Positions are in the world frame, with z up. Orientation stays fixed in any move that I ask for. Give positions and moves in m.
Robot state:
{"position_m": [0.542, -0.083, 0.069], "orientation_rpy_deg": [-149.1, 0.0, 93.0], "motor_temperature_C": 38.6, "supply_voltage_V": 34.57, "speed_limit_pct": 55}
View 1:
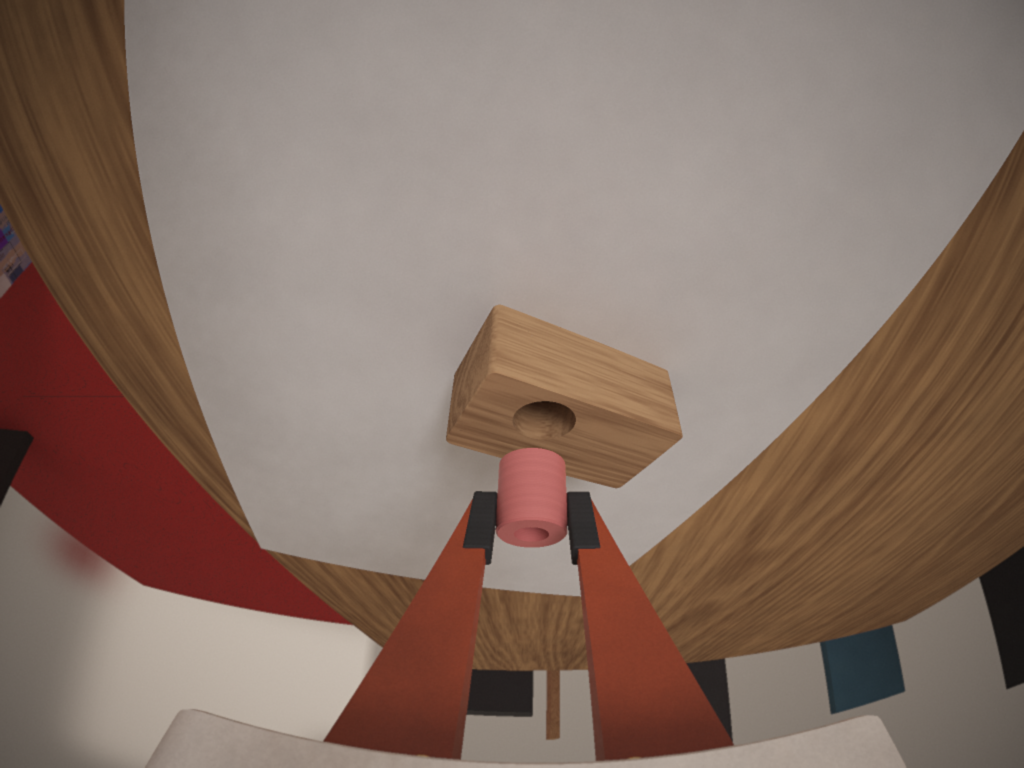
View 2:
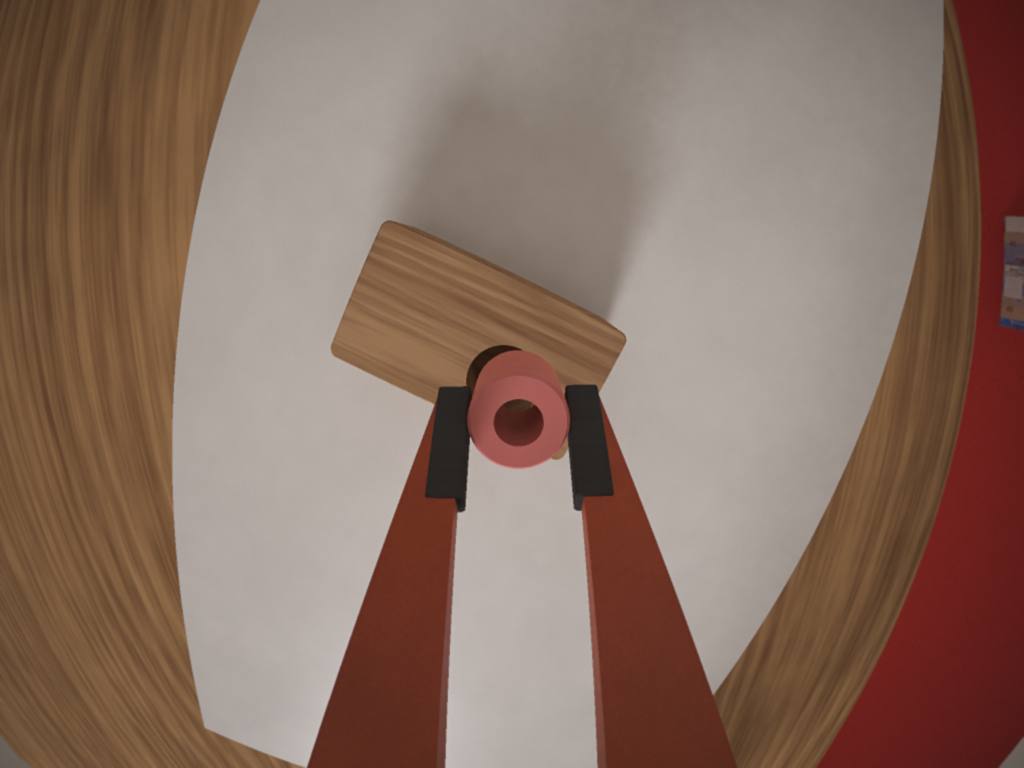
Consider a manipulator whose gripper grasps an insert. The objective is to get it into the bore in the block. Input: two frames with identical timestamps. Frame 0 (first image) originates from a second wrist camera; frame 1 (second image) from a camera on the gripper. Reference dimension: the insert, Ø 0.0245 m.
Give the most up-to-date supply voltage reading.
34.57 V

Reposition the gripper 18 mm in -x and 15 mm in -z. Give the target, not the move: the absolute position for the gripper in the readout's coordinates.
[0.524, -0.083, 0.054]
